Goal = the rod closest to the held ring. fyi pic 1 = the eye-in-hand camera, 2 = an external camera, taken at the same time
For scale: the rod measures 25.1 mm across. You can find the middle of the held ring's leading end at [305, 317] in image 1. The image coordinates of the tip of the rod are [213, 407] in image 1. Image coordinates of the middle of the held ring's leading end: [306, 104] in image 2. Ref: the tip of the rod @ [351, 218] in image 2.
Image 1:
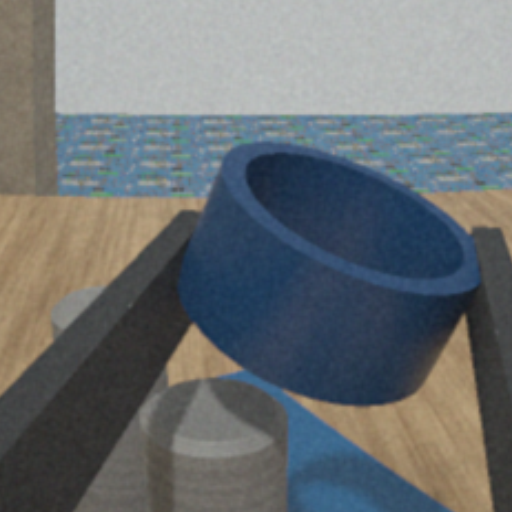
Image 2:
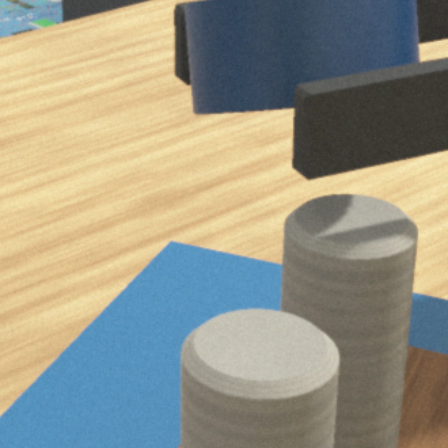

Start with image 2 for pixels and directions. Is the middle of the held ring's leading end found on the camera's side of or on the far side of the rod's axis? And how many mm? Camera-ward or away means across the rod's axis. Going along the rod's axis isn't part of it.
11.6 mm to the far side
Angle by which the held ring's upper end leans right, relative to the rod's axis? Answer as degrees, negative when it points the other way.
-7
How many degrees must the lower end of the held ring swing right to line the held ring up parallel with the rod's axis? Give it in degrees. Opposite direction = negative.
-7
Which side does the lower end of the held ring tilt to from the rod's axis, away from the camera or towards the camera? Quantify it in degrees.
20° towards
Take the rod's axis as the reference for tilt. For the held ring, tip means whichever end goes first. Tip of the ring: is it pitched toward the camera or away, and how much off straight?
Toward, 20°
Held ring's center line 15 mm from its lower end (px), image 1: [342, 241]
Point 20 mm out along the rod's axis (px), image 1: [211, 302]
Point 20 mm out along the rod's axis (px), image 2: [358, 119]
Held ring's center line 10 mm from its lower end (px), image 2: [302, 52]
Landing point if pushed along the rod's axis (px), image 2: [302, 188]
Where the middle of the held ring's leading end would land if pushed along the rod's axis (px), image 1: [303, 409]
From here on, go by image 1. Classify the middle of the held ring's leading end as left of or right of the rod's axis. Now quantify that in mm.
15.1 mm right
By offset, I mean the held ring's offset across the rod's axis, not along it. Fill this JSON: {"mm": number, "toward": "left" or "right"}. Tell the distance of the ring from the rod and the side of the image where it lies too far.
{"mm": 15.1, "toward": "right"}
